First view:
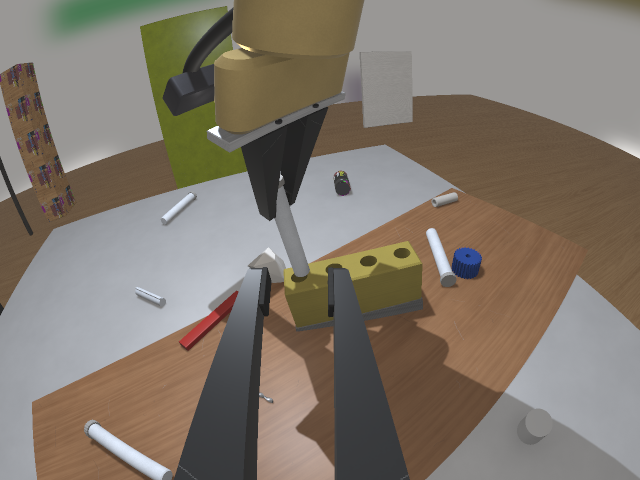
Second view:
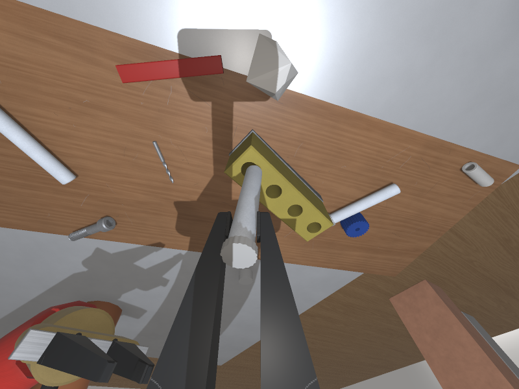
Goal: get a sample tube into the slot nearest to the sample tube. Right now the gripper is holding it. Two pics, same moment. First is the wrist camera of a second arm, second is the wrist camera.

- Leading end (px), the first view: (302,272)
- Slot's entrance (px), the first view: (299,276)
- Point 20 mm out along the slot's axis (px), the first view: (294,259)
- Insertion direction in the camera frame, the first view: [0.18, 0.80, 0.57]
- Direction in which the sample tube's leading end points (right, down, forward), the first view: [0.21, 0.77, 0.60]
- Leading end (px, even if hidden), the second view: (254,172)
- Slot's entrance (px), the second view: (249,170)
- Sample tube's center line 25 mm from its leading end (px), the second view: (251,185)
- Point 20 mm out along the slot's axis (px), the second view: (248,180)
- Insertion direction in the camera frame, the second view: [0.00, -0.52, 0.85]
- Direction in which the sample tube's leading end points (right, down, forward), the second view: [0.05, -0.52, 0.85]
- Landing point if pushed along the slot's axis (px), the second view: (254,171)
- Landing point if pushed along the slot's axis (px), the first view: (302,274)
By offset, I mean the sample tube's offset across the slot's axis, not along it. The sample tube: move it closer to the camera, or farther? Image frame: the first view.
Closer
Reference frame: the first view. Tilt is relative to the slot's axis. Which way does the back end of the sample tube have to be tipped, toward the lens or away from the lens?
Away from the lens
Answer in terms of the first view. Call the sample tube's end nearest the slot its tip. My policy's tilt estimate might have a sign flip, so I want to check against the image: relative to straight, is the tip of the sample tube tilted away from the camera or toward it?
The tip is tilted away from the camera.
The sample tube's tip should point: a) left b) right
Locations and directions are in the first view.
a
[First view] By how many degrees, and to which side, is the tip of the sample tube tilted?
2.3° to the right
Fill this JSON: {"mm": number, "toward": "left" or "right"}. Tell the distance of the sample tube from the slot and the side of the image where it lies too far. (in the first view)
{"mm": 3.9, "toward": "right"}
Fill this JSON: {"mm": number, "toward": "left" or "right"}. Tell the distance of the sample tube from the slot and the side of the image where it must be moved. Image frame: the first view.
{"mm": 3.9, "toward": "left"}
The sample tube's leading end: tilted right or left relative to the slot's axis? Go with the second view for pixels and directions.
Right
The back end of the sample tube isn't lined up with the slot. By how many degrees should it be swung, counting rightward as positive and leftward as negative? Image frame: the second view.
+3.1°
